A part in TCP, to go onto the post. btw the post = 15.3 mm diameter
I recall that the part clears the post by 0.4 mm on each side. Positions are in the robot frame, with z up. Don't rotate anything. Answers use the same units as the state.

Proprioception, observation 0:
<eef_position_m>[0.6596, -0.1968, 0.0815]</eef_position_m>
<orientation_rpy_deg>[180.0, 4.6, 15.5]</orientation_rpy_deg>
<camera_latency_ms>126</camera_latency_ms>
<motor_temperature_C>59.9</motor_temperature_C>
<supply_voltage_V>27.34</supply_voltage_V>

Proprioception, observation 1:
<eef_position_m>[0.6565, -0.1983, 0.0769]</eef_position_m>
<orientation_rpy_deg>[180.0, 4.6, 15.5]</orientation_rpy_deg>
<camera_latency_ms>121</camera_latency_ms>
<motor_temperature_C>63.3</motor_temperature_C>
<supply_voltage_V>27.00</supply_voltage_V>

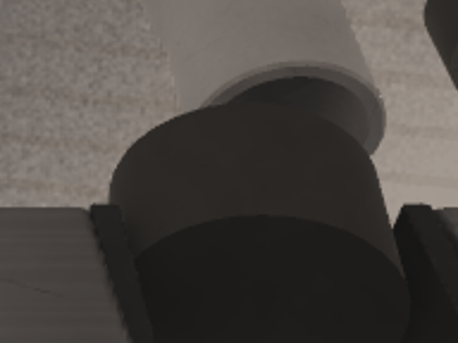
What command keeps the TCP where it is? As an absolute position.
[0.6565, -0.1983, 0.0769]
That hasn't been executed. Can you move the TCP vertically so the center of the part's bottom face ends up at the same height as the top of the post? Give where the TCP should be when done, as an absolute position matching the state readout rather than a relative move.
[0.6565, -0.1983, 0.0691]
